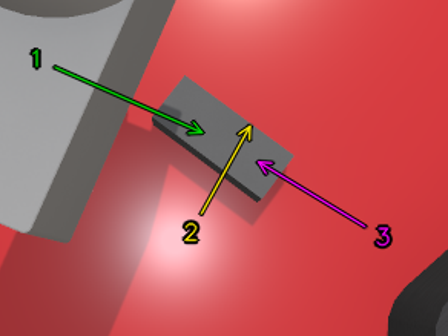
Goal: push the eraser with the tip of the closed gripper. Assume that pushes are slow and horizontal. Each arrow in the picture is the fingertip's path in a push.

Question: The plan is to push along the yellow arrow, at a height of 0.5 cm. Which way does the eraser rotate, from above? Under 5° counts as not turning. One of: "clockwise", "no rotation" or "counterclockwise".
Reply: counterclockwise
